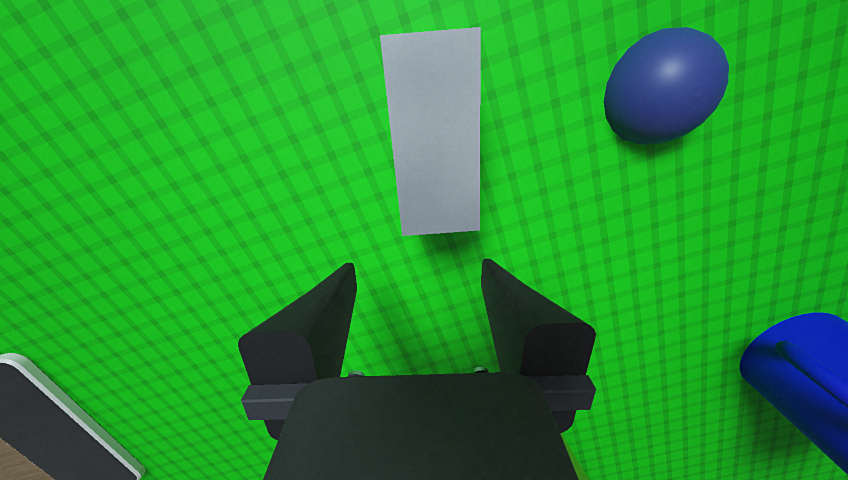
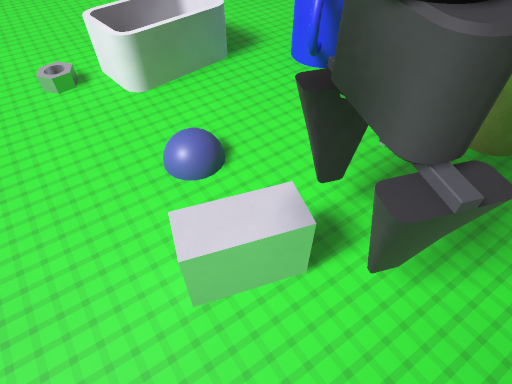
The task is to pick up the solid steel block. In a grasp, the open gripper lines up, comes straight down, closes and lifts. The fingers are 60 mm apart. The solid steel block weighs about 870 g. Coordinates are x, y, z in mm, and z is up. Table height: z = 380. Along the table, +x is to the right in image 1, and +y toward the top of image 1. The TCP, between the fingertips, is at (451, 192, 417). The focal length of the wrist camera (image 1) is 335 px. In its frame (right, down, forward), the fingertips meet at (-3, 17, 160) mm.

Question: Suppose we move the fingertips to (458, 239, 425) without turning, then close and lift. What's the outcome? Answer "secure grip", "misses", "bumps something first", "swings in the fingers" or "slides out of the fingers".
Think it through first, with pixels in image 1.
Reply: Open fingertips: (358, 184) and (511, 180)
Their height above the table: 45 mm
Way in: clear.
The fingers overlap it by 4 mm from their tips.
Width at the pads: 32 mm
Once gripped, the pads press on it head-on.
Weight: about 870 g
Center of mass: (433, 134), 15 mm horizontally from the middle of where it's gripped
The pads can hold that.
Answer: secure grip

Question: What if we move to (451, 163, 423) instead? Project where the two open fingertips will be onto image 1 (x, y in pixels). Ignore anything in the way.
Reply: (359, 330) and (479, 327)

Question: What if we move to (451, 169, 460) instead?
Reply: (342, 385) and (495, 380)
